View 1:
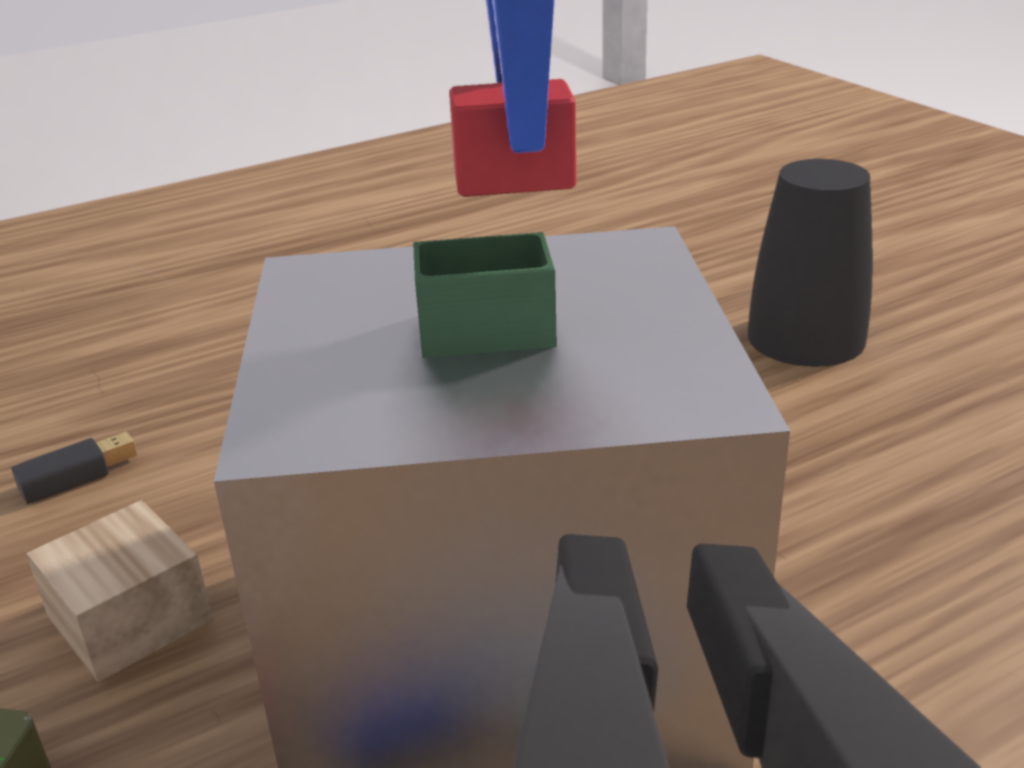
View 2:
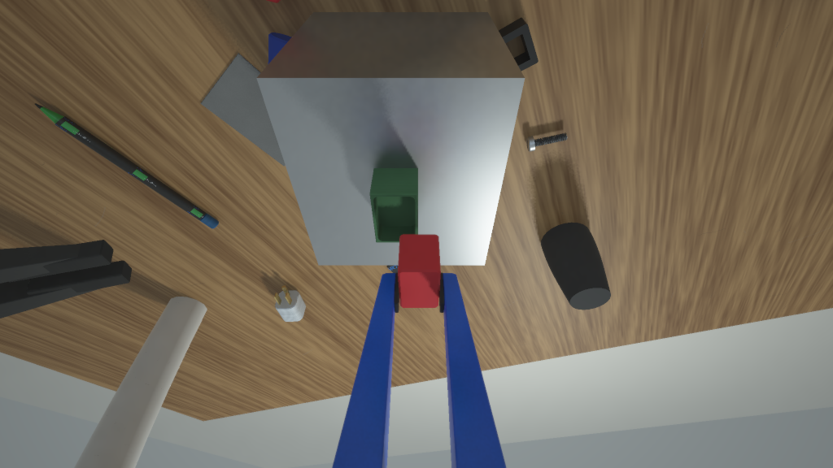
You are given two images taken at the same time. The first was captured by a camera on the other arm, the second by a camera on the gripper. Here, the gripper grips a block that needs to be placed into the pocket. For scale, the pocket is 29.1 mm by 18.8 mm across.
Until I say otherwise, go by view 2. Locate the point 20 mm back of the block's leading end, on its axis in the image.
x=419, y=289
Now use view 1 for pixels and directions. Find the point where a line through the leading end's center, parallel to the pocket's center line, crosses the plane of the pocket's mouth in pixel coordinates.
x=516, y=232
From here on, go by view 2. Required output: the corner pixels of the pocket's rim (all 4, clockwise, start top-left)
x=372, y=196, x=415, y=196, x=415, y=241, x=378, y=241
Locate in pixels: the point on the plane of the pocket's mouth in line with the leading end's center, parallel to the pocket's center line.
x=419, y=234
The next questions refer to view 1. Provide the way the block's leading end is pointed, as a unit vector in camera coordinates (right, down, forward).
[0.04, 0.85, 0.52]
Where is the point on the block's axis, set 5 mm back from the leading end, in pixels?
x=513, y=160
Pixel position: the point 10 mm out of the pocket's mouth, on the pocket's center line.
x=479, y=214
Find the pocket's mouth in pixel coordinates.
x=481, y=254
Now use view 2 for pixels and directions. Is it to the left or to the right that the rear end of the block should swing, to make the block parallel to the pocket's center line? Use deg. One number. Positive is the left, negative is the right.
0.0
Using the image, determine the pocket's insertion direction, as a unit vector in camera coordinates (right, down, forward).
[0.00, -0.71, 0.70]
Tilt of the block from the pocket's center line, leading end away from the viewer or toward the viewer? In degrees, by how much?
0.0°
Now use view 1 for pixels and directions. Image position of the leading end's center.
x=514, y=180
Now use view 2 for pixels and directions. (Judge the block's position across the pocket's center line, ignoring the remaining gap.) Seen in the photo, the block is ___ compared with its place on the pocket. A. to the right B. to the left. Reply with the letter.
A
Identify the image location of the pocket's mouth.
x=395, y=220
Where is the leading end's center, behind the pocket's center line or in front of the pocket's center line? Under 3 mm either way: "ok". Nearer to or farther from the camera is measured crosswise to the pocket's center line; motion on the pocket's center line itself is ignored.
behind
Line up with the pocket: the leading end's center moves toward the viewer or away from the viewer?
toward
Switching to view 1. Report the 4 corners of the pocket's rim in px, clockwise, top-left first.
x=418, y=242, x=539, y=233, x=548, y=266, x=420, y=276
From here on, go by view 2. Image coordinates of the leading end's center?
x=419, y=253
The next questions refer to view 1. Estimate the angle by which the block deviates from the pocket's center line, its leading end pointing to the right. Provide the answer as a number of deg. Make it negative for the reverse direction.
0.0
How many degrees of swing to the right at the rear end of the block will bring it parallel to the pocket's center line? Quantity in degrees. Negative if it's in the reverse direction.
0.0
